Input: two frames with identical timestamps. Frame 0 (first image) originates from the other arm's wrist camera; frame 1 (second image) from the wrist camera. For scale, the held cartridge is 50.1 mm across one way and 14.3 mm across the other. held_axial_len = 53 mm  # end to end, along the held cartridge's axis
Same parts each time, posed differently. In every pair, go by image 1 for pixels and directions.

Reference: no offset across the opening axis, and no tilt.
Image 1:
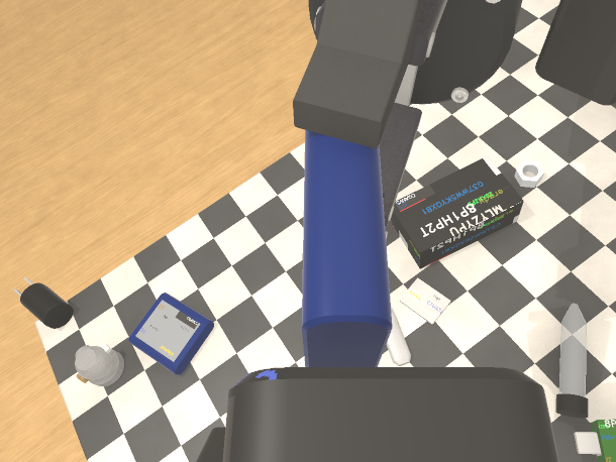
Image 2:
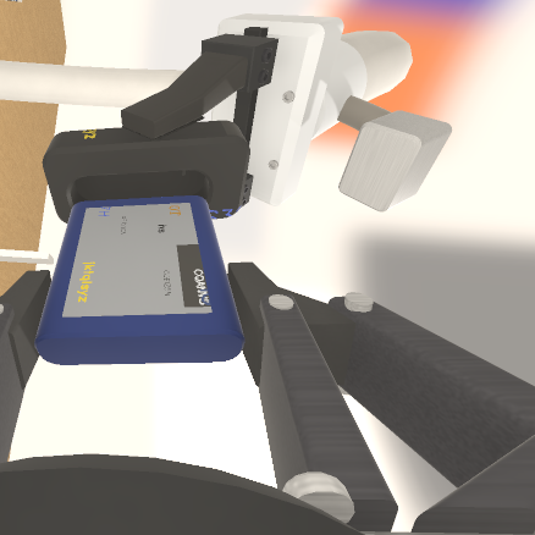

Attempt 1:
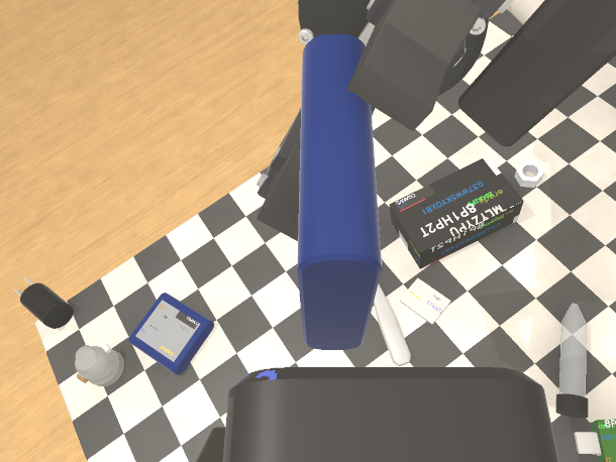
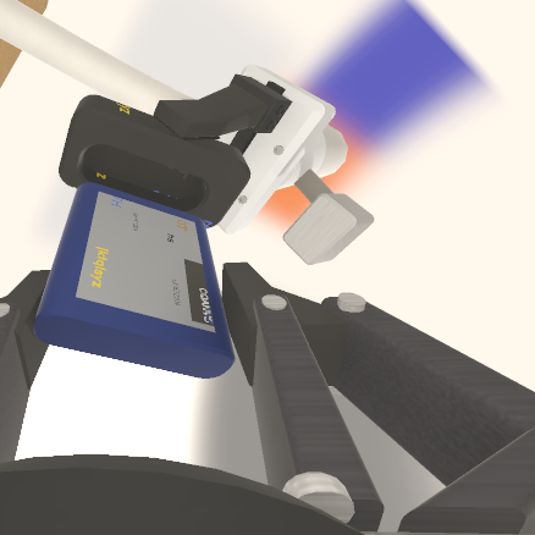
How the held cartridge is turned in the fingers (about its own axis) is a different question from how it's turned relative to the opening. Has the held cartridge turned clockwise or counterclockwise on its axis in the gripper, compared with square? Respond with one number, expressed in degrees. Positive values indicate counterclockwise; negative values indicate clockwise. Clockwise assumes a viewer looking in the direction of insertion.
-25

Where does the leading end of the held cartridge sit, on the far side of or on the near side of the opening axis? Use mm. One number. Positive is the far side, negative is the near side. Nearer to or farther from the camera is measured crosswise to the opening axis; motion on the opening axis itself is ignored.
0.9

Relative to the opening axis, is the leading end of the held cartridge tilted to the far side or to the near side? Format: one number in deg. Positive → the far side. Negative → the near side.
0

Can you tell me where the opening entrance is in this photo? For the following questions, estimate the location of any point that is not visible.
x=343, y=425

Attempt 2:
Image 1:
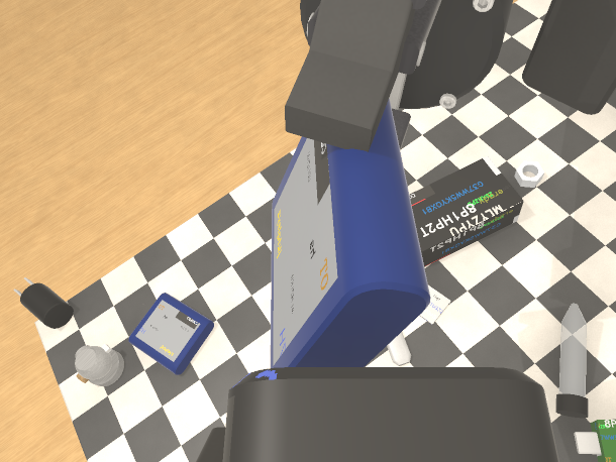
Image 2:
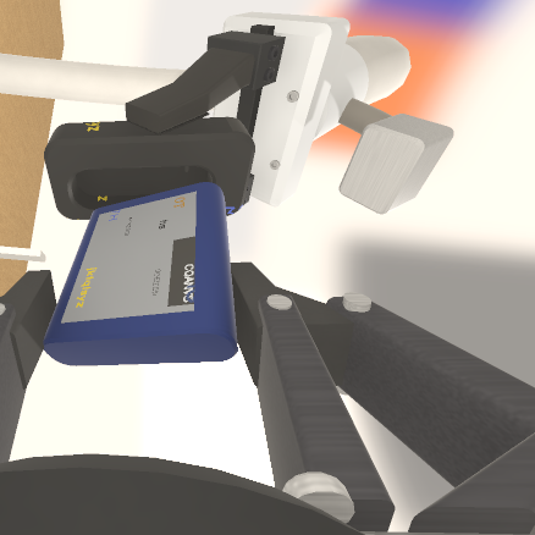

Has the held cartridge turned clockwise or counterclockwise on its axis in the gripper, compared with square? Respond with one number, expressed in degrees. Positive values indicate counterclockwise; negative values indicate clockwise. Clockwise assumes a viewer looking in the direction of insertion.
19

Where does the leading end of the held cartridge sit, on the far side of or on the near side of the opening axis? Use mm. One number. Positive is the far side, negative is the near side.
-4.7

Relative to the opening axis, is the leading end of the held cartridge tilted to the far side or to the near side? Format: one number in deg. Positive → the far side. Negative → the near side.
-8

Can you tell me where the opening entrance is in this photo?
x=343, y=425
